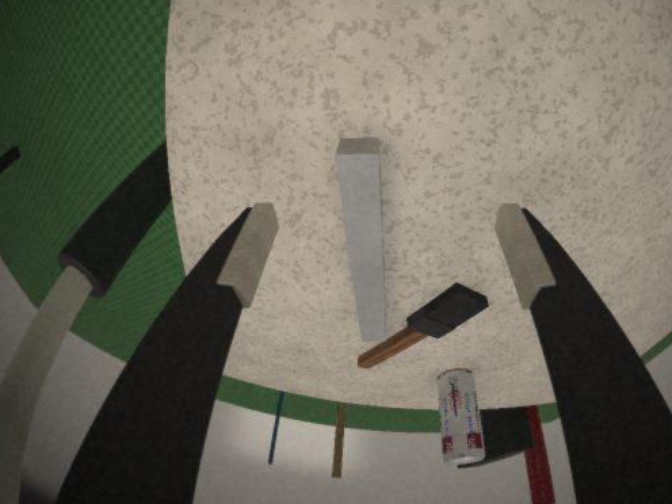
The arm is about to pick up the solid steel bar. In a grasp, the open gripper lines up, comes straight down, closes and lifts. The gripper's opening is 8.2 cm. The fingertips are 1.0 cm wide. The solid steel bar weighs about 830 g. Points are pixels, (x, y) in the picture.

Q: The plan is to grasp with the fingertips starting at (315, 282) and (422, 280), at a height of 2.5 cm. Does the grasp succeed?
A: No.
